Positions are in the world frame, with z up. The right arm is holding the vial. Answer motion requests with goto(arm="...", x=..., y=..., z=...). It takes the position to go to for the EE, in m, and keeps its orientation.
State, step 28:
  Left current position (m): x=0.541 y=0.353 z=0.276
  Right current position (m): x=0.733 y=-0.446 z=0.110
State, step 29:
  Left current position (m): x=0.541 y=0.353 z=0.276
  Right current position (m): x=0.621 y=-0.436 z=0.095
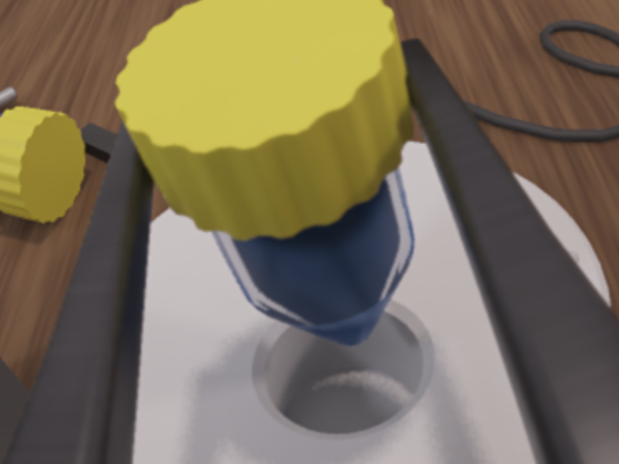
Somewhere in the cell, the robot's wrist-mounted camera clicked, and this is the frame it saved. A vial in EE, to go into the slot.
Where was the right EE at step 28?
x=0.733 y=-0.446 z=0.110
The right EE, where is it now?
x=0.621 y=-0.436 z=0.095
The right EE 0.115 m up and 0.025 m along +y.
goto(arm="right", x=0.621, y=-0.411, z=0.210)
